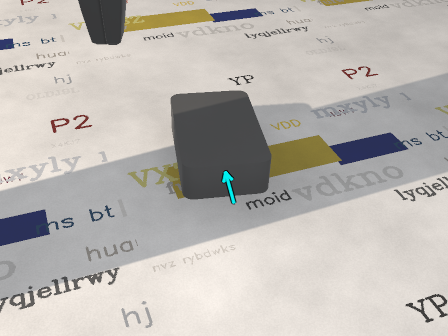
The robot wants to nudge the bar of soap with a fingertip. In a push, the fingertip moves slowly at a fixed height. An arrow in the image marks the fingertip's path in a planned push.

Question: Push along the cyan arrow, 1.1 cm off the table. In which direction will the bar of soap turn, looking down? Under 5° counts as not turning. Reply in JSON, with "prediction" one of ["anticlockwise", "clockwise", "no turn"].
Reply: {"prediction": "no turn"}
